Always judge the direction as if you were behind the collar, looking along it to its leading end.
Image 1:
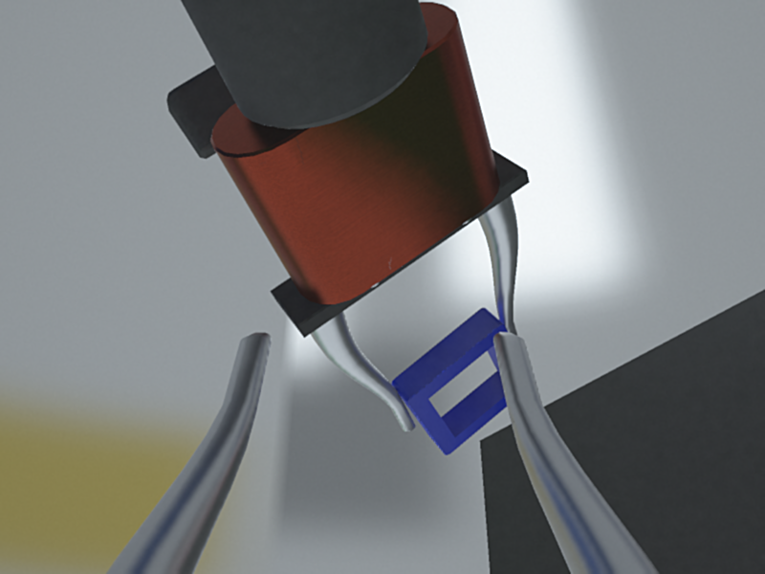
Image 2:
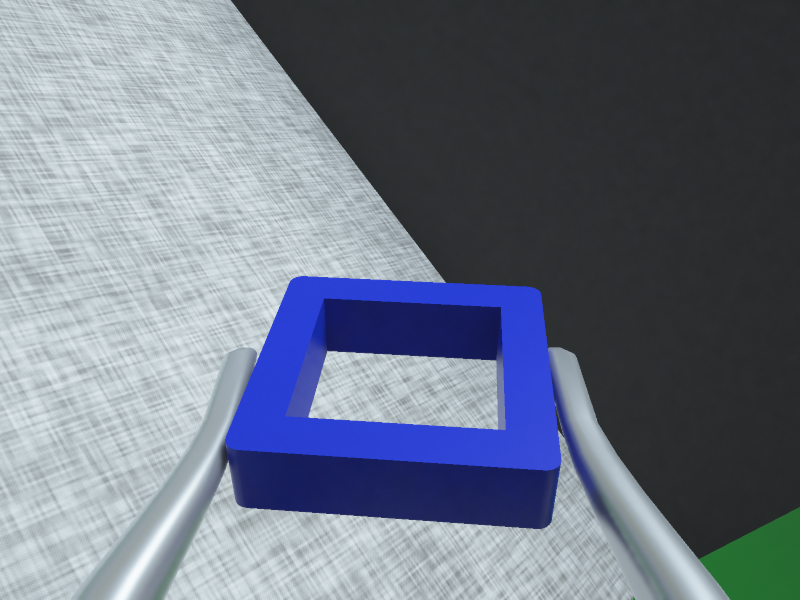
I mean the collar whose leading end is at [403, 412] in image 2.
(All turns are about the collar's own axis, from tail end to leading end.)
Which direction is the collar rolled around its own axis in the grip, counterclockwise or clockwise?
Clockwise
